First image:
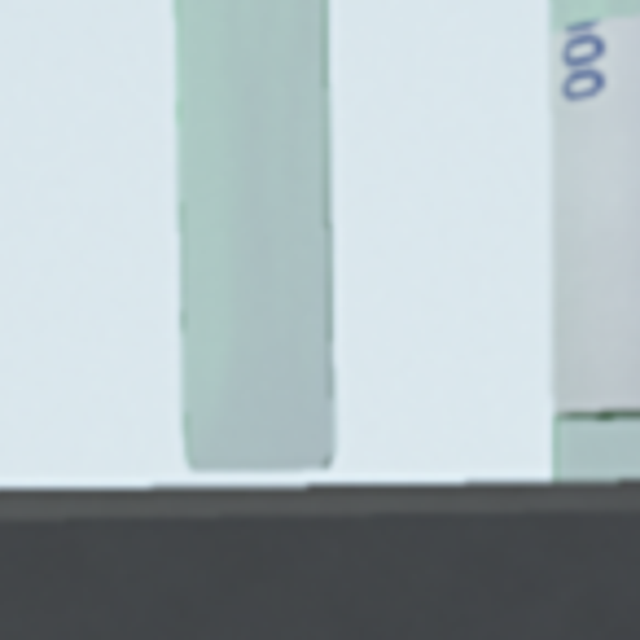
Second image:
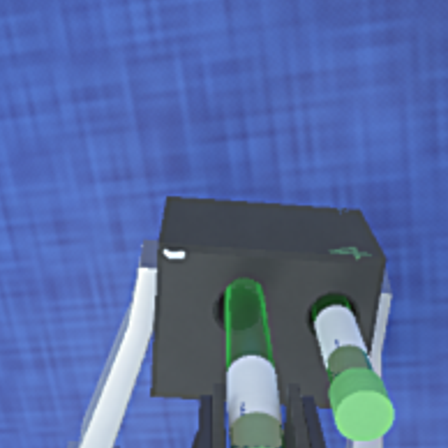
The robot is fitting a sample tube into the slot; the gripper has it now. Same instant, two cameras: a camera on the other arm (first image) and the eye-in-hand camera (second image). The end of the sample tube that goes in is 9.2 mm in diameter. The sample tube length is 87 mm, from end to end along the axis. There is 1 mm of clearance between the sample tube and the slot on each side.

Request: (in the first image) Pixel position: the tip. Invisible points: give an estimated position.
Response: (259, 471)
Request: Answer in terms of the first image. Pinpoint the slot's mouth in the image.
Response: (247, 495)
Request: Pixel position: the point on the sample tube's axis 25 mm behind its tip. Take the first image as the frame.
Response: (252, 51)
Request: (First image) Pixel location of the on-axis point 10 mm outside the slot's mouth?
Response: (244, 321)
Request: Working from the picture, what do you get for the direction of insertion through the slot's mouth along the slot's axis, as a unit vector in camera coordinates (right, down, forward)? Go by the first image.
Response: [0.01, 1.00, 0.07]
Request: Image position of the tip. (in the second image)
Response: (244, 295)
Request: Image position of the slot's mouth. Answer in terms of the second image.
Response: (239, 310)
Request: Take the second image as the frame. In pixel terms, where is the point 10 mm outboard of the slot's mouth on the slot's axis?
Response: (240, 327)
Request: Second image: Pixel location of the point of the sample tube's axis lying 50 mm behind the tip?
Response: (252, 395)
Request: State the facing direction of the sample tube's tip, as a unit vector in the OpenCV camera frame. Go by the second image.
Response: [0.02, -0.43, 0.90]
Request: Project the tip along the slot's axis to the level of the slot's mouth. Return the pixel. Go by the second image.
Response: (243, 292)
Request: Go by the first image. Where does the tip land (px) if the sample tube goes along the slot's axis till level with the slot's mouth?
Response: (260, 496)
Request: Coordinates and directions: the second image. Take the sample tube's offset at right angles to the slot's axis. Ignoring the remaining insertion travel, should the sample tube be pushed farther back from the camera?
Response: Yes.
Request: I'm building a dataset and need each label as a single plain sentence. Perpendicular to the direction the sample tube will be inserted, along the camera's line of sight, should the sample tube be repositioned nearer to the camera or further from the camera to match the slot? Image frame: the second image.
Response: It should be repositioned further from the camera.
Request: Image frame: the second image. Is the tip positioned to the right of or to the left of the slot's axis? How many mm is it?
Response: right, 1.3 mm
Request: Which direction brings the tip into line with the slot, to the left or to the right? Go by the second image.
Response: left
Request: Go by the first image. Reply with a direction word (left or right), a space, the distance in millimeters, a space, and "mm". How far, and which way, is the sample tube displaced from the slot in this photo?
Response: right 0.8 mm
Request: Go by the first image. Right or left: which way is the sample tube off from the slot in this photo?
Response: It's off to the right.
